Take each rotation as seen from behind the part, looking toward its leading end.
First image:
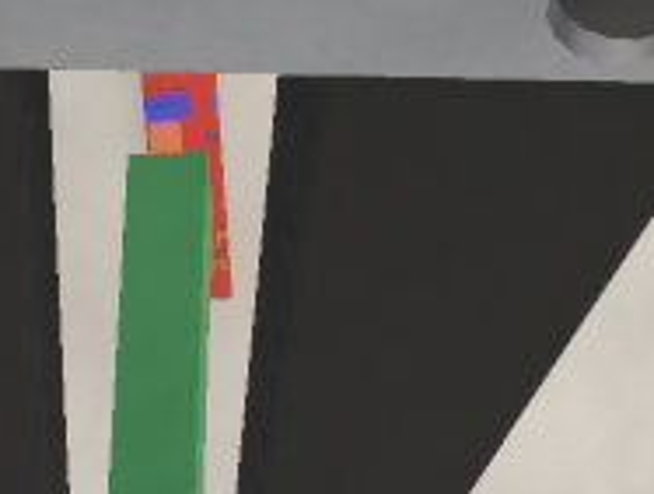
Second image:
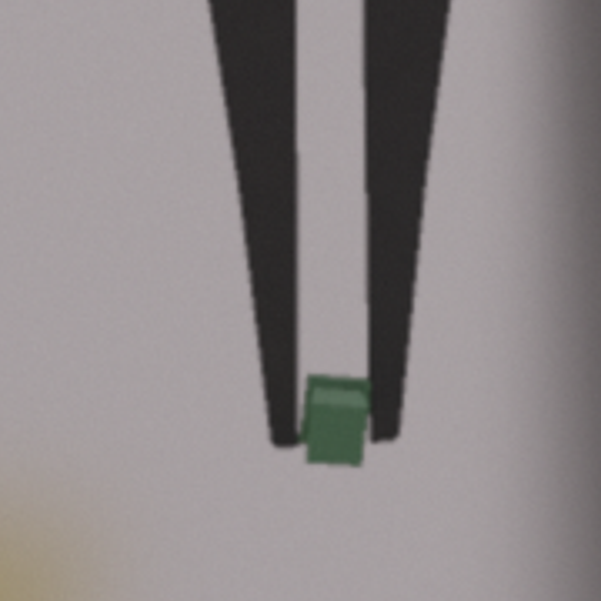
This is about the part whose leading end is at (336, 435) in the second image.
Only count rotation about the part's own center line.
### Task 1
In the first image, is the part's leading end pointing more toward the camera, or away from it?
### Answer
Away
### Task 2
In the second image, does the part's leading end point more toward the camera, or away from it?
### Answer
Toward
